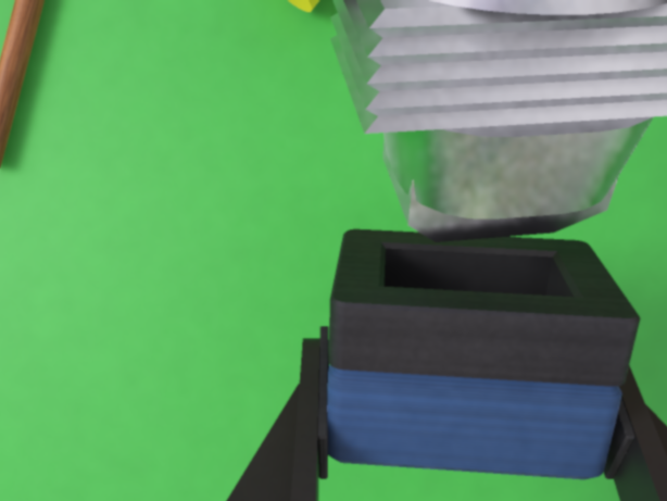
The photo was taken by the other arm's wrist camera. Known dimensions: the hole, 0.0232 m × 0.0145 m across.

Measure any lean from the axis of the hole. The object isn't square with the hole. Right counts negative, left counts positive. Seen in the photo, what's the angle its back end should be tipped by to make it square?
3.0°
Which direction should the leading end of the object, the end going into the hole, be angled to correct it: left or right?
right
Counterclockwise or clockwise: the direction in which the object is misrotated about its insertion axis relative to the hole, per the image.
counterclockwise
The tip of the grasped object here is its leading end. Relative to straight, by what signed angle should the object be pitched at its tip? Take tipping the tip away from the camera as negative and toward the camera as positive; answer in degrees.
+16.6°
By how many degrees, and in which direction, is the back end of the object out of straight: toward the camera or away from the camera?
16.6°, toward the camera
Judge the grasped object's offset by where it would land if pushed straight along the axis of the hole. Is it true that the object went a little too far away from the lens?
No
